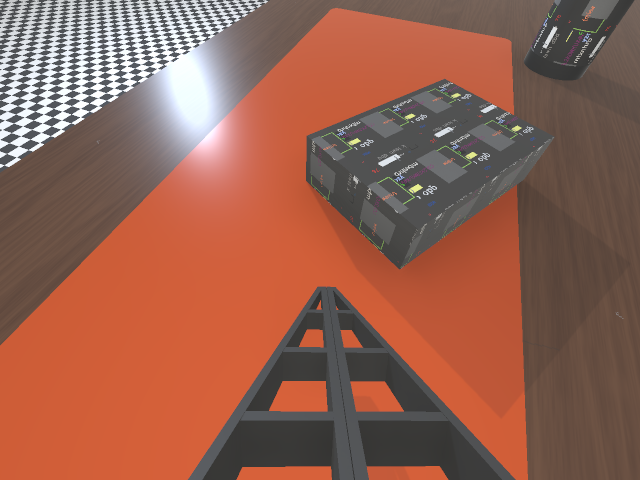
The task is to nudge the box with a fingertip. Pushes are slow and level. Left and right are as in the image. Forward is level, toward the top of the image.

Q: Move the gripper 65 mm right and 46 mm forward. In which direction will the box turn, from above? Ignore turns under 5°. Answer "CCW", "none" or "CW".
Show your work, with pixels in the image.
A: The push goes from (326, 291) to (437, 223).
In the image, it goes mostly right.
The center of mass is at (425, 159).
The push's line passes below the center of mass.
Pushing right, below the center of mass, turns it counterclockwise.
Answer: CCW

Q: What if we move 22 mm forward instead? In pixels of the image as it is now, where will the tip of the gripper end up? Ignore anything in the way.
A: (325, 254)

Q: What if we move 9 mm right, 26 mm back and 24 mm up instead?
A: (355, 323)

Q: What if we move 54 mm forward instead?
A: (325, 208)

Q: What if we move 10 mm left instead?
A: (306, 290)

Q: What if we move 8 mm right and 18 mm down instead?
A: (338, 308)

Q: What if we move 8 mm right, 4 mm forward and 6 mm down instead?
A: (341, 291)

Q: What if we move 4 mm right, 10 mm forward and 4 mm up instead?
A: (334, 269)
